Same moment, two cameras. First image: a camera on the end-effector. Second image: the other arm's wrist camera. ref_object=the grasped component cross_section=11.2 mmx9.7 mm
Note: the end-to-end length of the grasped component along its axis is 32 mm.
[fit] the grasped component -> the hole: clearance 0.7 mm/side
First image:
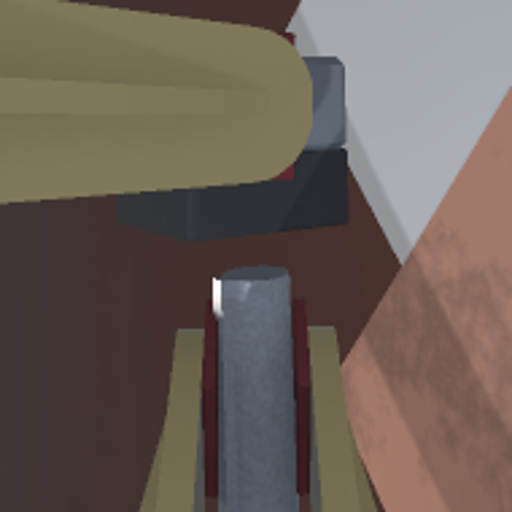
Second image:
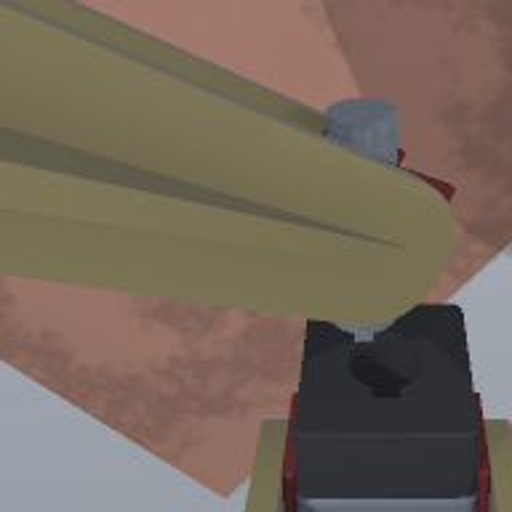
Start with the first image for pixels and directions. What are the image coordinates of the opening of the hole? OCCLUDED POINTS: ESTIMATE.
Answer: (231, 223)
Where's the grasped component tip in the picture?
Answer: (255, 273)
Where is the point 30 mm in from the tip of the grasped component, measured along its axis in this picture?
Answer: (263, 507)
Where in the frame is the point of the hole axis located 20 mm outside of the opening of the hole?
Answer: (231, 371)
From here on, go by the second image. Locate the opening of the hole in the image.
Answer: (385, 361)
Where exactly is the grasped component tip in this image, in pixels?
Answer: (363, 312)
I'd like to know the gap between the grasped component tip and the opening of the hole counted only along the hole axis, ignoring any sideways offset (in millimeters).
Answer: 6.7 mm
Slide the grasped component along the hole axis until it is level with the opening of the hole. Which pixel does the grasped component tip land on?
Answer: (364, 351)
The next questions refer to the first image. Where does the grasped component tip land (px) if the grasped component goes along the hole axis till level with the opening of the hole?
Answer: (255, 224)
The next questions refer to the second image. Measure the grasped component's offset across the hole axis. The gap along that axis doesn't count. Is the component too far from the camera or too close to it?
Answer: Too far from the camera, by 2.3 mm.
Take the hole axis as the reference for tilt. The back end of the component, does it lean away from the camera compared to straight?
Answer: Yes
